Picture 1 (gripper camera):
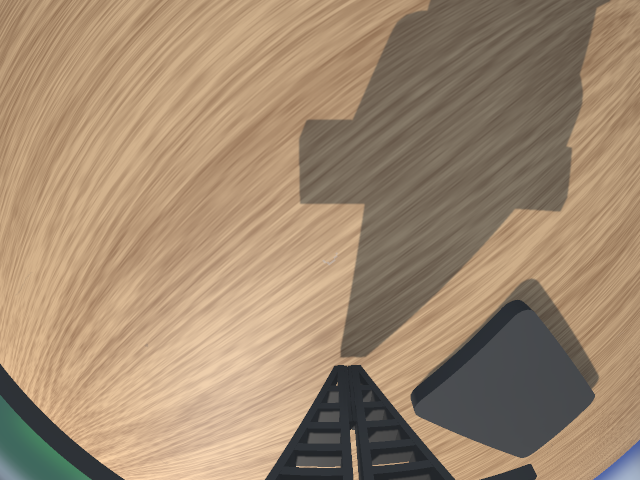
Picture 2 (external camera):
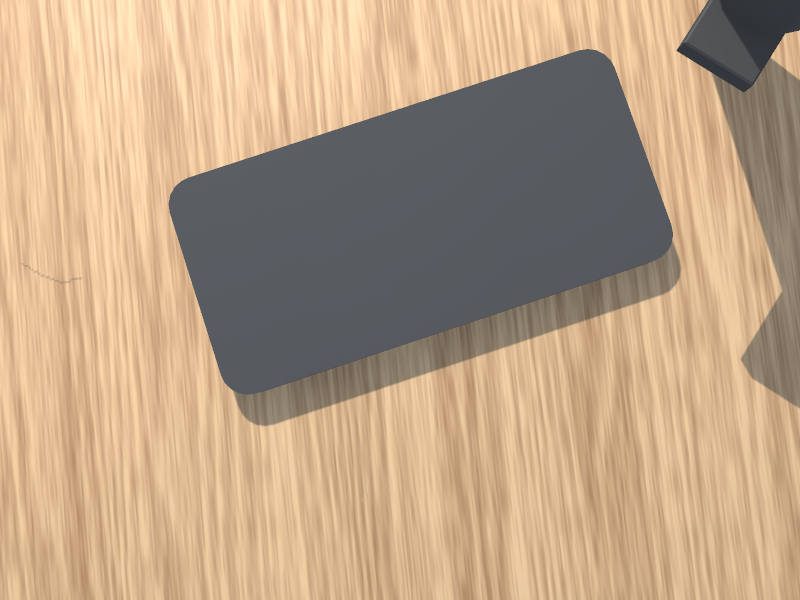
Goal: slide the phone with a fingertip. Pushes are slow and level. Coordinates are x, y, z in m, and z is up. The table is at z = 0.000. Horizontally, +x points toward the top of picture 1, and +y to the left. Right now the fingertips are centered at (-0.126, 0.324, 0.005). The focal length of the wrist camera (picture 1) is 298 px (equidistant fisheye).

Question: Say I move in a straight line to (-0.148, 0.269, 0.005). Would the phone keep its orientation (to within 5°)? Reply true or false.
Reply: true

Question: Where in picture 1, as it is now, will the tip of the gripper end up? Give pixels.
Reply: (452, 393)
